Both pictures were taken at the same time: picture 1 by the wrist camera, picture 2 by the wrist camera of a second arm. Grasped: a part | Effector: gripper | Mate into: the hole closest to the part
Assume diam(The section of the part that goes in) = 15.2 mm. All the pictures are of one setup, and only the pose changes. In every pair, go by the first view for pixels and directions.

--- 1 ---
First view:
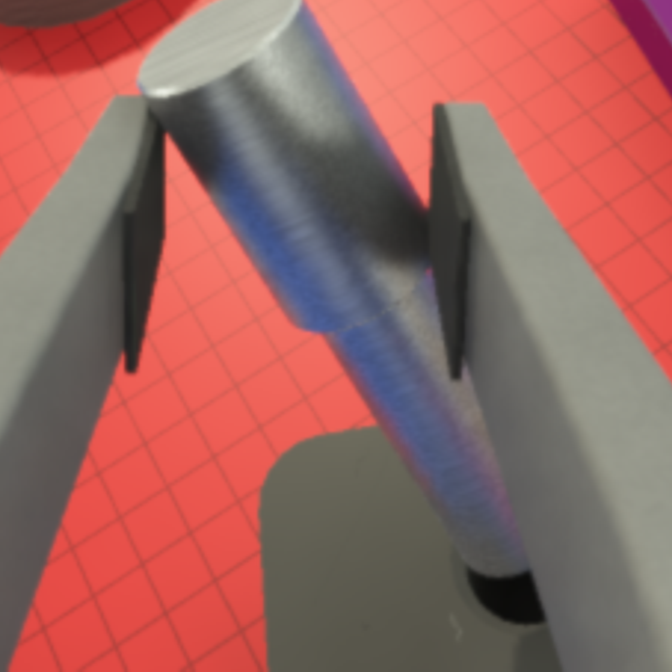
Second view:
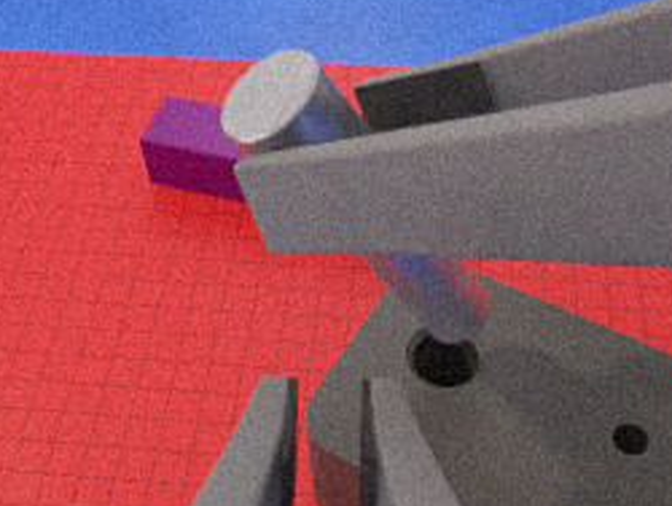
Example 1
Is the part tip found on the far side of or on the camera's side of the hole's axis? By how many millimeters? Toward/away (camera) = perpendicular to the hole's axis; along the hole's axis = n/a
2.3 mm to the camera's side
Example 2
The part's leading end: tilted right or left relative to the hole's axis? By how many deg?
12.4° right
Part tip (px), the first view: (520, 530)
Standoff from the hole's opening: 15.9 mm

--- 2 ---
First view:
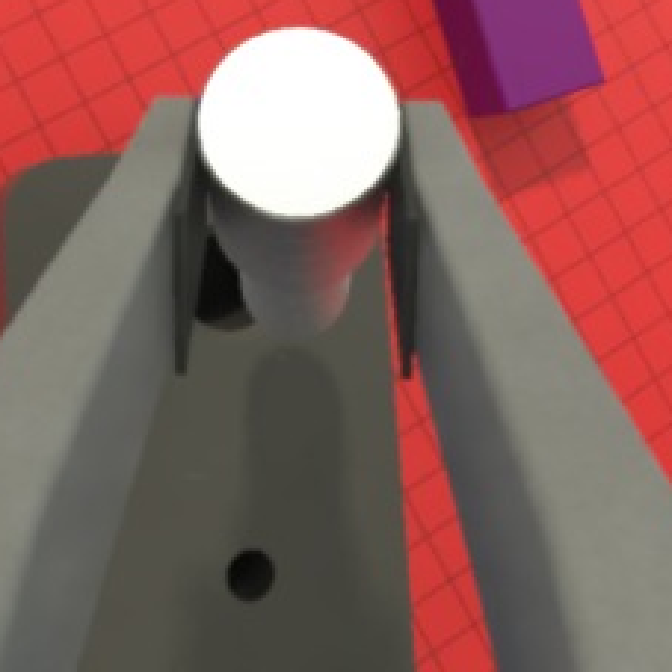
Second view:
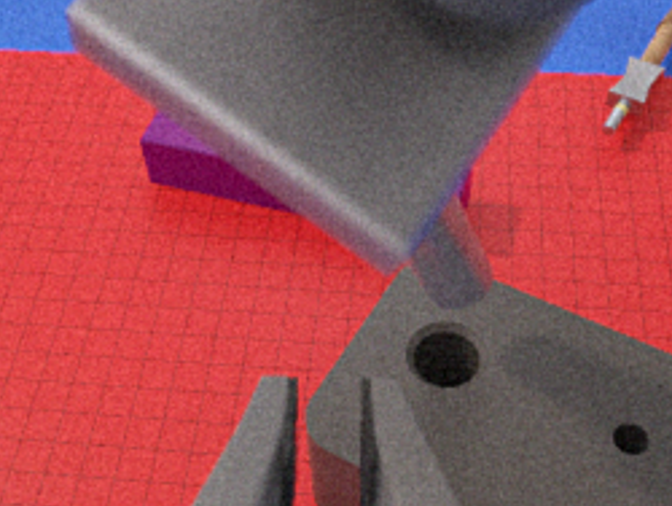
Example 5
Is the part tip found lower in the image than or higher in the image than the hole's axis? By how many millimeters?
0.5 mm higher
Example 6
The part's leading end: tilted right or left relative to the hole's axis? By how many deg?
14.2° right
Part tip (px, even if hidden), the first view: (295, 285)
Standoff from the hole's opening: 21.9 mm

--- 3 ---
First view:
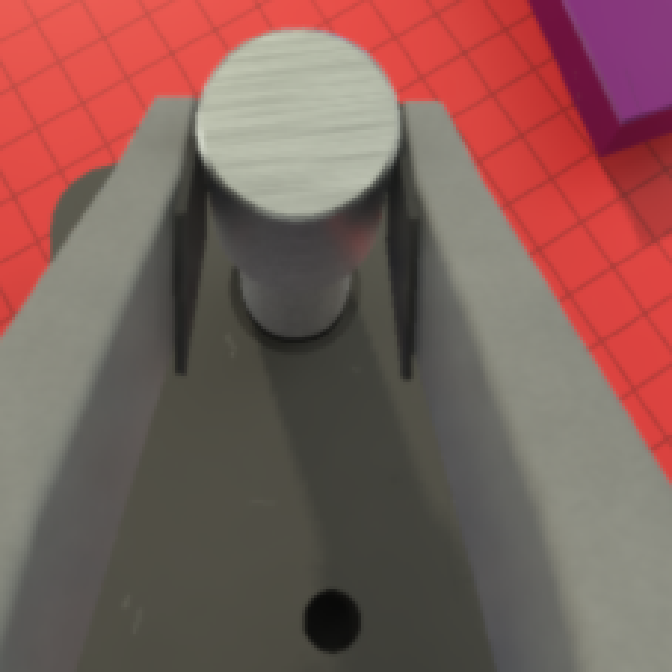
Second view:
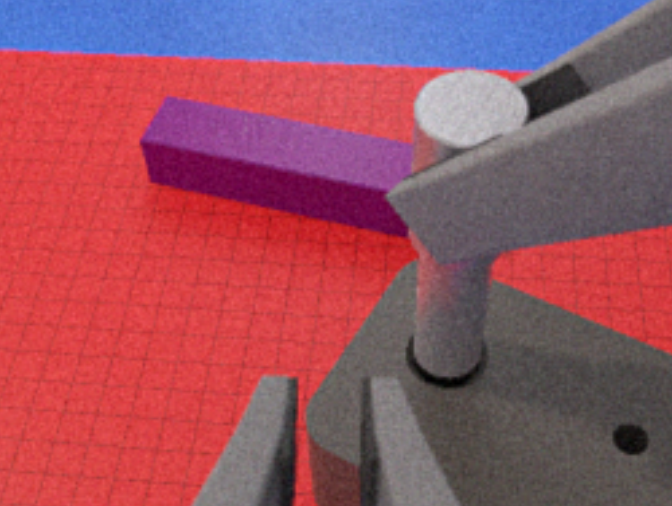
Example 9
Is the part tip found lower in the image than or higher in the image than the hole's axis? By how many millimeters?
0.0 mm
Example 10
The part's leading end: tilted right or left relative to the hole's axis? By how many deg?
0.0°
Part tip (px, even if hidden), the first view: (295, 285)
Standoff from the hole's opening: 1.1 mm
